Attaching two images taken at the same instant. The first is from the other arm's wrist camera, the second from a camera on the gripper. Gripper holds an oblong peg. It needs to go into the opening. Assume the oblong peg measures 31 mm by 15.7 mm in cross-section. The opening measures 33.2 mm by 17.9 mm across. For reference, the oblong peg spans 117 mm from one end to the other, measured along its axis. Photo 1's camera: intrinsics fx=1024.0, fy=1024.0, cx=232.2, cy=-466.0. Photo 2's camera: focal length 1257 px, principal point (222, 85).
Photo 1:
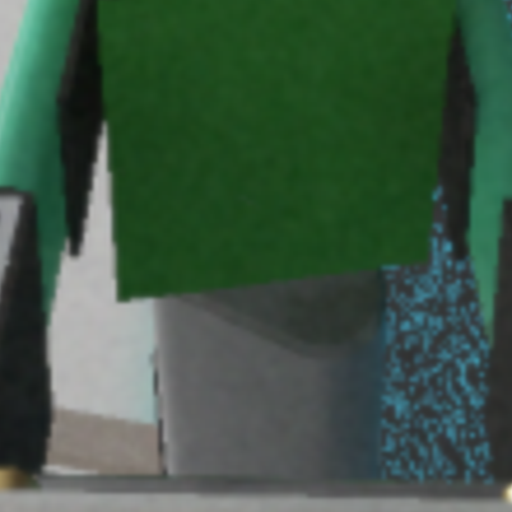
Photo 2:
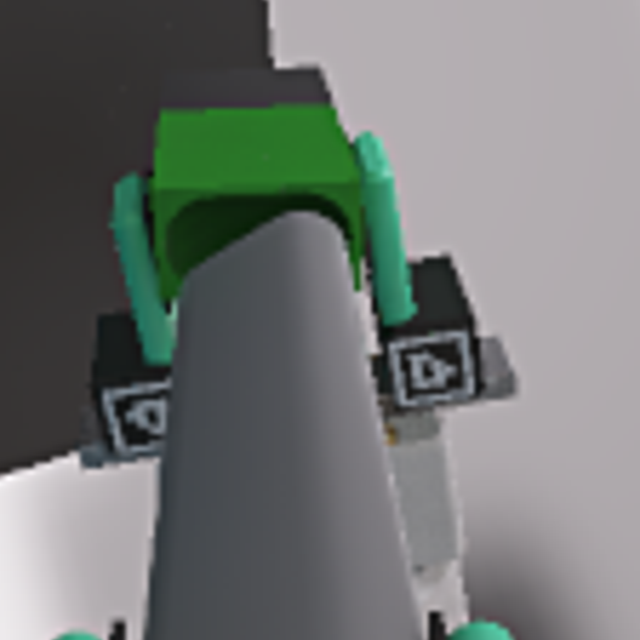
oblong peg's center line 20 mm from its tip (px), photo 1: (266, 358)
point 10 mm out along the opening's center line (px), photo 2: (261, 265)
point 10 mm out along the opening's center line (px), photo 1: (260, 247)
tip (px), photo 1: (263, 257)
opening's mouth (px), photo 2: (258, 241)
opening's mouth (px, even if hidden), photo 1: (261, 194)
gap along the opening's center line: 6.9 mm
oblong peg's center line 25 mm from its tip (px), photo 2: (264, 345)
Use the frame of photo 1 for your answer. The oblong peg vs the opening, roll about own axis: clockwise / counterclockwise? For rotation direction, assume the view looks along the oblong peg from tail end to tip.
counterclockwise
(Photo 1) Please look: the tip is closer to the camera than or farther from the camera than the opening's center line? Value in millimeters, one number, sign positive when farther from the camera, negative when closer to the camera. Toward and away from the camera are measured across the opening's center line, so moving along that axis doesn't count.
-3.2
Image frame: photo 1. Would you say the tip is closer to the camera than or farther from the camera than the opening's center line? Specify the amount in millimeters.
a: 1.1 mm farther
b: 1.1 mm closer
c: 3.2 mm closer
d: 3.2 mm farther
c
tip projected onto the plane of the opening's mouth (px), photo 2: (260, 258)
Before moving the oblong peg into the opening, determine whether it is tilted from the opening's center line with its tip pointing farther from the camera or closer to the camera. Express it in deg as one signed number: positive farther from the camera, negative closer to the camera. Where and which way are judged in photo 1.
0
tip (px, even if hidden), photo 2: (262, 275)
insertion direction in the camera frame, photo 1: [0.00, -0.93, -0.37]
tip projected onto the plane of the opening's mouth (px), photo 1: (264, 220)
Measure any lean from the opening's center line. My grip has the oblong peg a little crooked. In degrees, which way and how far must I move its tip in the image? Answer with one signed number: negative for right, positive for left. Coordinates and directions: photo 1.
-2°
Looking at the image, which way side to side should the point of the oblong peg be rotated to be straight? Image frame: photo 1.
Right
